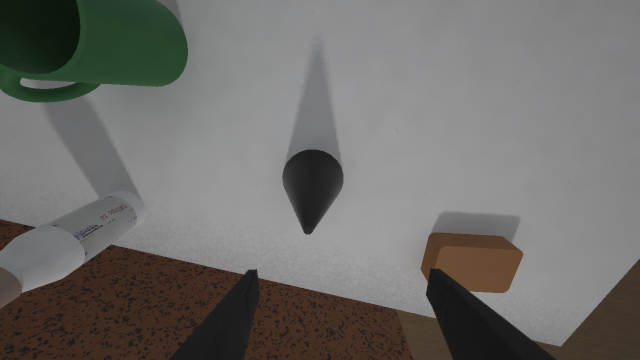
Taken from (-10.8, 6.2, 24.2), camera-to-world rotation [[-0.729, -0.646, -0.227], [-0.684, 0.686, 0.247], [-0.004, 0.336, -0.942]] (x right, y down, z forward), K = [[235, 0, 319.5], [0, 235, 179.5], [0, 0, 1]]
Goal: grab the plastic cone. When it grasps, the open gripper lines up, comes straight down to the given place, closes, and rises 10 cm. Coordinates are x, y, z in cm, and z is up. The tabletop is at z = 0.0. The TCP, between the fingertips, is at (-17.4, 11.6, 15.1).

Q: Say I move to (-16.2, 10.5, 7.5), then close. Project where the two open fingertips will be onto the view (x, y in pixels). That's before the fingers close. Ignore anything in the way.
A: (280, 191) and (387, 190)

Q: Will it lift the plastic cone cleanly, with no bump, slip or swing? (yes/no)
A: no

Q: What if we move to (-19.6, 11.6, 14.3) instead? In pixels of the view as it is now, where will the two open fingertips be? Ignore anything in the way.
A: (295, 294) and (447, 293)

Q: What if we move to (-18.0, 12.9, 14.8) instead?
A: (254, 299) and (413, 298)
